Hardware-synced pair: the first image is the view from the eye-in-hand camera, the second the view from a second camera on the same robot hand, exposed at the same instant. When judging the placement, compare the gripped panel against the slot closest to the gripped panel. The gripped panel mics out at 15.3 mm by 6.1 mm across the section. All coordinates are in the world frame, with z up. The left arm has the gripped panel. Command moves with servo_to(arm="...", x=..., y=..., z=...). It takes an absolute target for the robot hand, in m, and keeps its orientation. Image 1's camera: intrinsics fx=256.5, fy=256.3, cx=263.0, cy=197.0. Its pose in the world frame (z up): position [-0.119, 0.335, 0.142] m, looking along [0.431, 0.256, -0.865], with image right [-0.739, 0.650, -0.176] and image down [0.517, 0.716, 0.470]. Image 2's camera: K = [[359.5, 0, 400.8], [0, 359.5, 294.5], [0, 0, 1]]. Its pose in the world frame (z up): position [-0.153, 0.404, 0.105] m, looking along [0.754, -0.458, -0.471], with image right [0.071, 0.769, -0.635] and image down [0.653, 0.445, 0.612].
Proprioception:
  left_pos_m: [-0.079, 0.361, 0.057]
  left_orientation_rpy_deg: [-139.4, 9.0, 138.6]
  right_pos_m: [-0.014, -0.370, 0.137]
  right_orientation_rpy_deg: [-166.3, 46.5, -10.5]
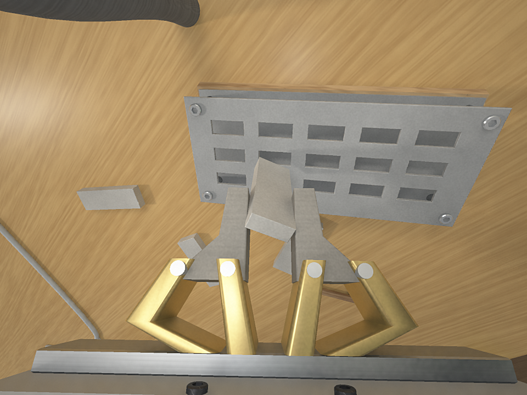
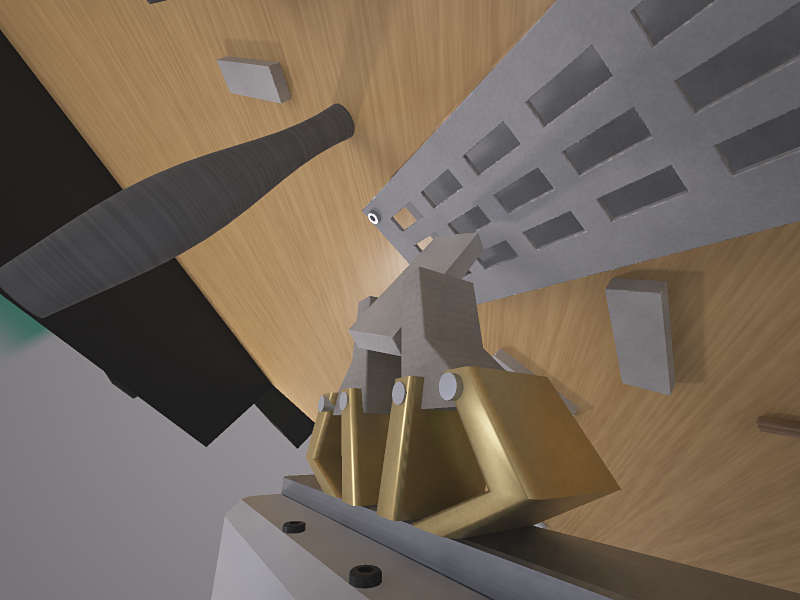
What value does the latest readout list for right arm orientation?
[-166.3, 46.5, -10.5]
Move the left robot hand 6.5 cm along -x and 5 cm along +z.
servo_to(arm="left", x=-0.144, y=0.361, z=0.107)
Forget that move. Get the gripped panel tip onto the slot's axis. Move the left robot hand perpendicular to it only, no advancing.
servo_to(arm="left", x=-0.080, y=0.360, z=0.057)
